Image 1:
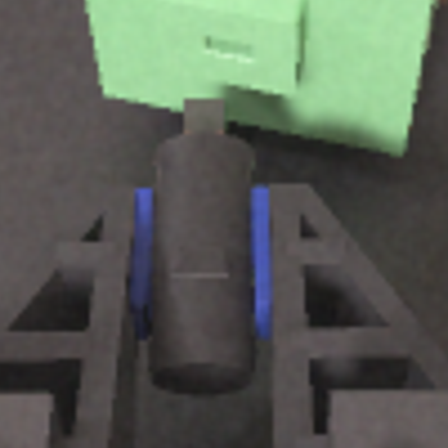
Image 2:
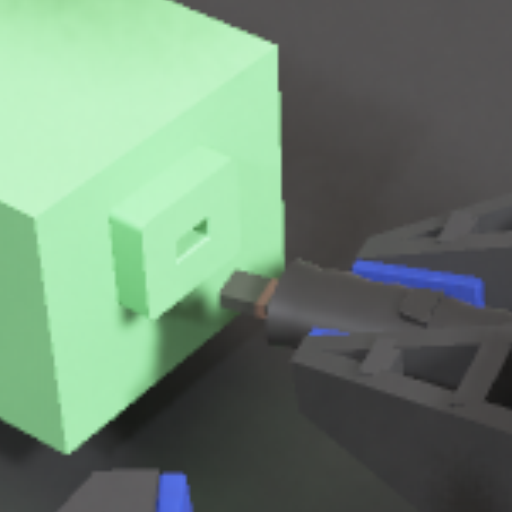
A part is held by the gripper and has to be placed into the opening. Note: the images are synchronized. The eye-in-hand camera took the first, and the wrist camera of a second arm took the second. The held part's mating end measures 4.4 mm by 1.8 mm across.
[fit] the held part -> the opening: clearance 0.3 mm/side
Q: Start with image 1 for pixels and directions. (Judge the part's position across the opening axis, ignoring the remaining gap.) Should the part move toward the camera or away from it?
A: toward
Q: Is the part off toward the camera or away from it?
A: away
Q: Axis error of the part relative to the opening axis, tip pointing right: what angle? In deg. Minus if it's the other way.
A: -14
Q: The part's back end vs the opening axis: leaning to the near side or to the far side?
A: Near side
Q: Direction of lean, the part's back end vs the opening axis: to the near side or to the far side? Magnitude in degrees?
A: Near side, 4 deg
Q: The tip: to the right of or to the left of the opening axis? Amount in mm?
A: Left, 0.5 mm
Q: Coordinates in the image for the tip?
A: (204, 103)
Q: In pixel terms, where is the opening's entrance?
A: (227, 49)
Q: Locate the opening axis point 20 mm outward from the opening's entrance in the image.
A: (177, 203)
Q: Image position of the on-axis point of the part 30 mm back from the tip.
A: (201, 357)
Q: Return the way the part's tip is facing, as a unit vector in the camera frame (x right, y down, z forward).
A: [0.00, -0.85, 0.53]
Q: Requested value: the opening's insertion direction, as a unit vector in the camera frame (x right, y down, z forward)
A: [0.25, -0.83, 0.50]
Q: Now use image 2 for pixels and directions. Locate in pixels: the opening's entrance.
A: (193, 239)
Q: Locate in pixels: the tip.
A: (226, 287)
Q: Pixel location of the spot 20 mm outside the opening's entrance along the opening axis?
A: (344, 311)
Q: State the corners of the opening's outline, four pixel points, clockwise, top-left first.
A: (177, 242), (207, 218), (208, 236), (178, 260)
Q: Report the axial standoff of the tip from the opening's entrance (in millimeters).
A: 5.4 mm
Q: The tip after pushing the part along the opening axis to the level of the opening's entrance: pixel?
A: (187, 268)
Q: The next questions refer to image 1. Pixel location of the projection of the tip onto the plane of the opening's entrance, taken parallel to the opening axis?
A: (217, 64)
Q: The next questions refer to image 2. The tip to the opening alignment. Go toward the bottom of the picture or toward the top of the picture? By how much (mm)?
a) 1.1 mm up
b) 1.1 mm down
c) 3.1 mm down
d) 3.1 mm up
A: d
